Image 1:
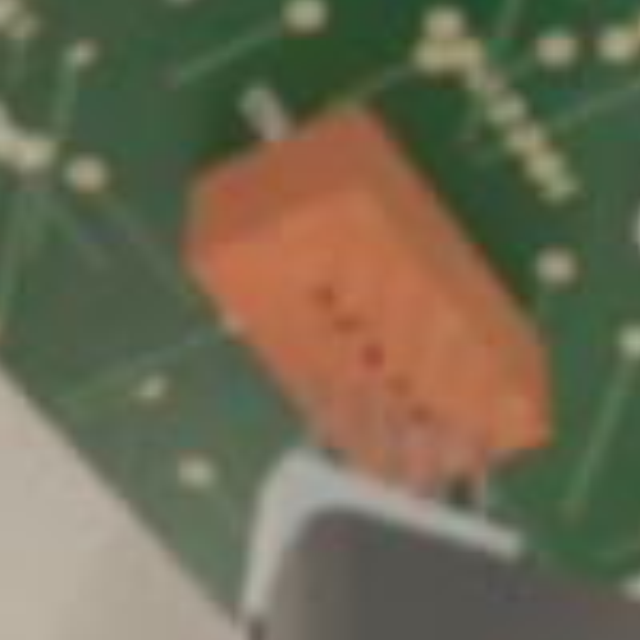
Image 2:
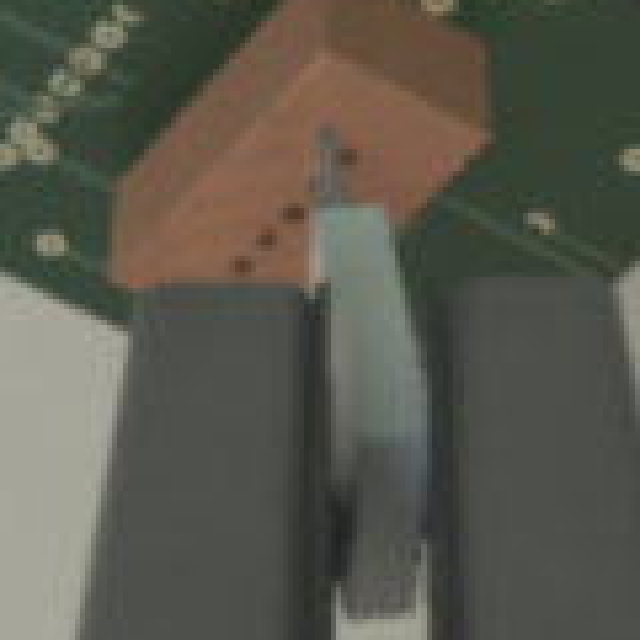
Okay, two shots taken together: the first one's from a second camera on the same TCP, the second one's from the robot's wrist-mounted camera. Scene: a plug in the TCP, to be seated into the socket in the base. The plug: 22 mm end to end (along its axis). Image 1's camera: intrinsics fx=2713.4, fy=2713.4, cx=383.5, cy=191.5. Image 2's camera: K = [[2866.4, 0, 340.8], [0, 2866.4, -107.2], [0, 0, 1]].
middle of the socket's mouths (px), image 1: (372, 357)

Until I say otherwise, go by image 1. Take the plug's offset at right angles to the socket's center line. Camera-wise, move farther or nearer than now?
Nearer

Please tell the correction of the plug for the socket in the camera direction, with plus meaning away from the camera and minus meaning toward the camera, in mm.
-2.3 mm

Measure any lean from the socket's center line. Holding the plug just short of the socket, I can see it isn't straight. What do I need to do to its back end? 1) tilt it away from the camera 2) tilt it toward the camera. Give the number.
2
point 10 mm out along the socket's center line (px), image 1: (370, 483)

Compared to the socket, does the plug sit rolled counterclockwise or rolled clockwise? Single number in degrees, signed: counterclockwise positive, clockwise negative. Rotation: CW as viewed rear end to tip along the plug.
32

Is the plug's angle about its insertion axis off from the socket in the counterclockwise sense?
Yes.
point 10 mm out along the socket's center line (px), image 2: (291, 349)

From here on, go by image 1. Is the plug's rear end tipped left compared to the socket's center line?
yes

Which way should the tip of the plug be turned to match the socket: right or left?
Left
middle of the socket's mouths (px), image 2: (294, 214)
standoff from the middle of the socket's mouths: 1.5 mm
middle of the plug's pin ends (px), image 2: (320, 200)
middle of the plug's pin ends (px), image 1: (403, 407)
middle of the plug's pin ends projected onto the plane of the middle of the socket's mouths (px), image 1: (403, 388)

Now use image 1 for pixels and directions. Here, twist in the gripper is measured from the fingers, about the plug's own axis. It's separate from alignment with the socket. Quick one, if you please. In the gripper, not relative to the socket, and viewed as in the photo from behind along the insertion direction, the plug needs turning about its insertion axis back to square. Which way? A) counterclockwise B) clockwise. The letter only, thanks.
A

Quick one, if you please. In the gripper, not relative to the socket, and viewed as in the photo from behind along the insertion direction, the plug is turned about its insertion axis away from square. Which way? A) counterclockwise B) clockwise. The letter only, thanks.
B
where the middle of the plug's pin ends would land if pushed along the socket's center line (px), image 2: (320, 181)
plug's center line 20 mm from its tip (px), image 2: (380, 492)
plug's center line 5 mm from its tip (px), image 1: (395, 477)
